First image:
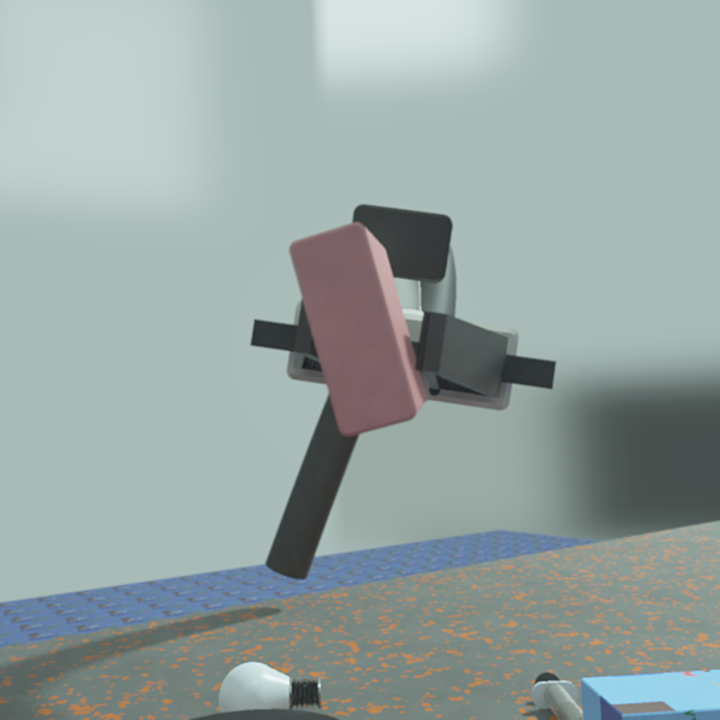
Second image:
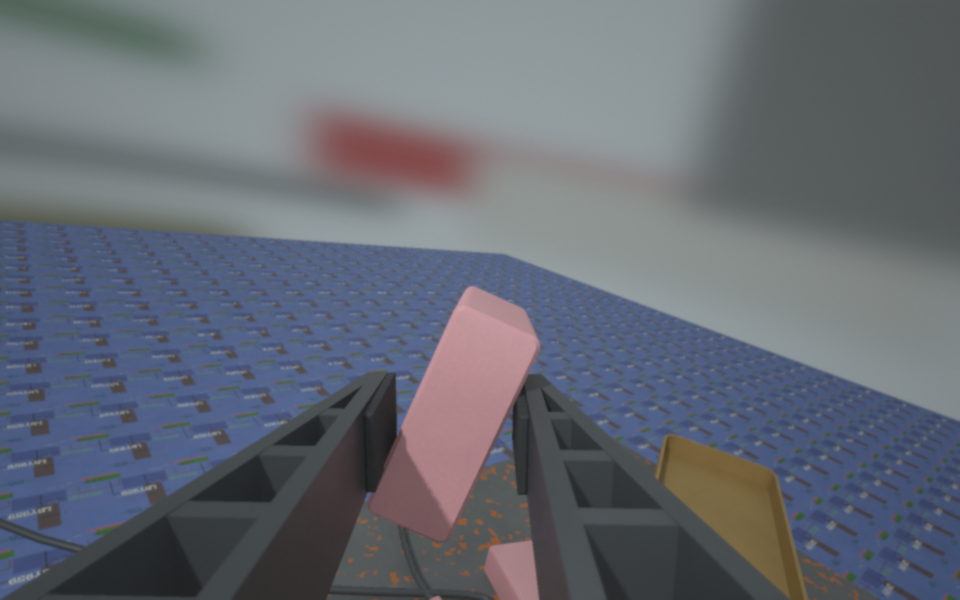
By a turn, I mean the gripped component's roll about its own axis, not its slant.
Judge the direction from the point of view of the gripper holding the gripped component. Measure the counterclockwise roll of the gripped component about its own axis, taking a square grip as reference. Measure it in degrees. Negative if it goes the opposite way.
-24

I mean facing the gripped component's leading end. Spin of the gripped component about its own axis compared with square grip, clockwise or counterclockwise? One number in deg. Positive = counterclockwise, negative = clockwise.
+24

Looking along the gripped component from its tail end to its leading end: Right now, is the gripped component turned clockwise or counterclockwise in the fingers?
Clockwise
